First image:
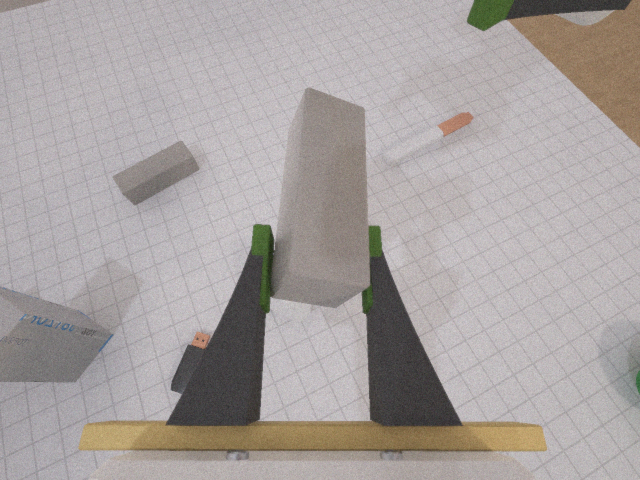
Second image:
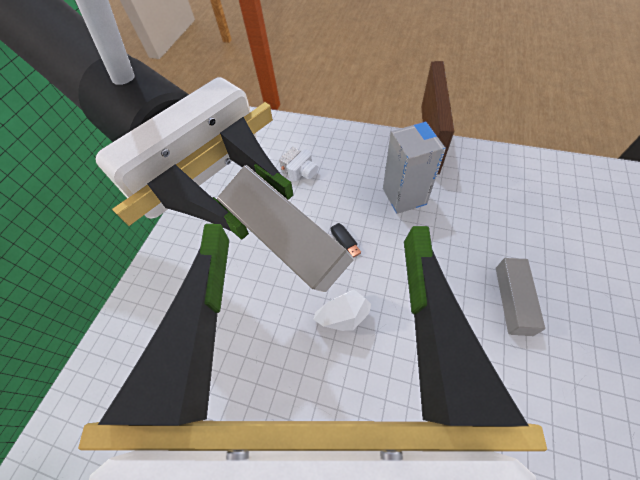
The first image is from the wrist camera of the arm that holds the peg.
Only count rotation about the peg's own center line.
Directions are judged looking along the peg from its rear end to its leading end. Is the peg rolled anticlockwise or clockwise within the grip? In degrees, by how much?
21 degrees clockwise
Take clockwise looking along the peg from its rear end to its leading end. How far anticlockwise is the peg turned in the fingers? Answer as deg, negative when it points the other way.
-21
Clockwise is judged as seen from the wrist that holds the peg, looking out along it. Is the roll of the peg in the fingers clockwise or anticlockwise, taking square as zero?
Clockwise
